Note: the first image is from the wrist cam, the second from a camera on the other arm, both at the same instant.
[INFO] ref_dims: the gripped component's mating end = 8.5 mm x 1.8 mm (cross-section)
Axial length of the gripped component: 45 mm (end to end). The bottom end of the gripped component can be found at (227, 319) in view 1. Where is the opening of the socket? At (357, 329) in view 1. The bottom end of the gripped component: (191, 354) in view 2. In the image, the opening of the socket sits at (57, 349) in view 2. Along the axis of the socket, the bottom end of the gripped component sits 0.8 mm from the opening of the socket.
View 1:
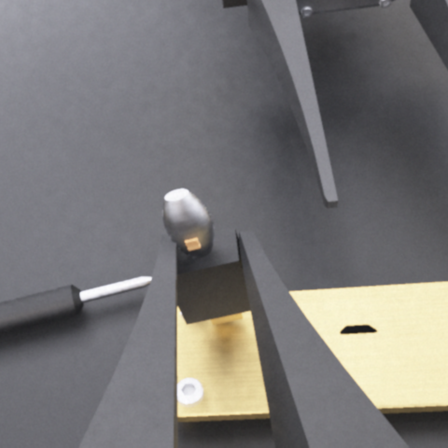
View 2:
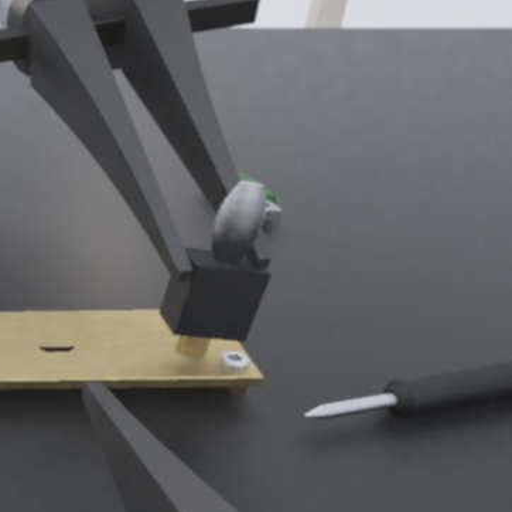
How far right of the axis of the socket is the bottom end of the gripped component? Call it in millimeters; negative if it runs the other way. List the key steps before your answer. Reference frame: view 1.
Tip at (227, 319), socket at (357, 329)
Gap along the axis ≈ 0.8 mm
Pushed straight in, it lands at (228, 321)
Its miss has a component of 129.3 px left
Scale that way ≈ 3.86 px/mm
Offset = 129.3 / 3.86 = 33.5 mm
Answer: -33.5

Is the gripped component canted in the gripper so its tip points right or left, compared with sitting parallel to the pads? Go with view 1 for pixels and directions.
right

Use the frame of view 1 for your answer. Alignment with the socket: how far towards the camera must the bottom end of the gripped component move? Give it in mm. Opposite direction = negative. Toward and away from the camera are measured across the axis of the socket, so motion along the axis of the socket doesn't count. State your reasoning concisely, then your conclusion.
View 1: tip at (227, 319), socket at (357, 329)
View 2: tip at (191, 354), socket at (57, 349)
Let g be the gap along the axis, d the offset away from view 1's camera, and s the offset to the right in view 1
s ≈ -33.5 mm
In view 1 it looks -1.6 mm out along the axis: 0.6 g + 0.79 d + 0.13 s = -1.6
In view 2 it looks 1.1 mm out along the axis: 0.86 g - 0.5 d - 0.06 s = 1.1
Solving: g = 0.7 mm, d = 3.0 mm
Answer: 3.0

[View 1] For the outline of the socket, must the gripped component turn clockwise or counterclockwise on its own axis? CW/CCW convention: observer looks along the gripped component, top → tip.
clockwise

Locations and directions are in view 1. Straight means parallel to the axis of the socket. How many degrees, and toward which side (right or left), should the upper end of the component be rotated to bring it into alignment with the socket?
9° to the right

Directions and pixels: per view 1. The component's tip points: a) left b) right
b

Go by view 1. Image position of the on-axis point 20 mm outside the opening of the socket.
(361, 276)

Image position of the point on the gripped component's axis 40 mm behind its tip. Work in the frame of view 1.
(183, 212)

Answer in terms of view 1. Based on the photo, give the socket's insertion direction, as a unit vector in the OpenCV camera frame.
[0.13, 0.78, 0.62]

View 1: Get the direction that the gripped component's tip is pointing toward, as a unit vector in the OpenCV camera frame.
[0.29, 0.75, 0.59]

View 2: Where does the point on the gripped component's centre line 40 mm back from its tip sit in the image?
(244, 206)

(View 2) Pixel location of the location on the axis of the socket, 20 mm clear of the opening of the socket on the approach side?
(61, 279)

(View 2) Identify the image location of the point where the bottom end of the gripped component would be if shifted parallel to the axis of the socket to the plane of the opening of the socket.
(190, 357)
